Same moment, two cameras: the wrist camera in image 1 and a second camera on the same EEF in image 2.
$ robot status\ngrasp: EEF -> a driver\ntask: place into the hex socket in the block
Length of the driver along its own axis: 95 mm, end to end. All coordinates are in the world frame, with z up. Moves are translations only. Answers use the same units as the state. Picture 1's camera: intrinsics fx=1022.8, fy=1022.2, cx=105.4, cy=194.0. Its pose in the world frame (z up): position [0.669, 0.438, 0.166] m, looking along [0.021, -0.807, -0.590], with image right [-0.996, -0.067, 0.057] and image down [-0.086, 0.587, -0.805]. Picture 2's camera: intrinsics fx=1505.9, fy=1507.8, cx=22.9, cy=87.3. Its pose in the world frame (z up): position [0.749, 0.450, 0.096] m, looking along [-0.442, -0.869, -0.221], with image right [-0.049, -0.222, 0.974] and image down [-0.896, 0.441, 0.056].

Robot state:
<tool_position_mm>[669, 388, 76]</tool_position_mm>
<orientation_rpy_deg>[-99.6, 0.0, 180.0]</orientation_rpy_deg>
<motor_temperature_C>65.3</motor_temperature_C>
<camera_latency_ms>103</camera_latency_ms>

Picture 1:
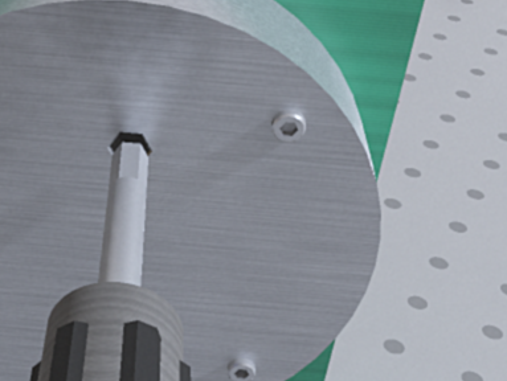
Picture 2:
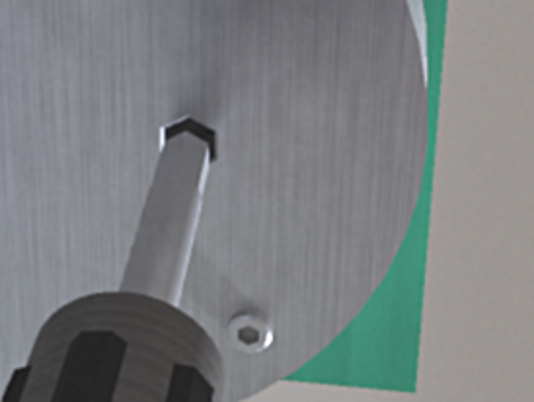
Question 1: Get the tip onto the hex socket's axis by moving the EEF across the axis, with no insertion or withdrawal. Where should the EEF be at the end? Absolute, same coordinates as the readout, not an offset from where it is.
[669, 388, 76]
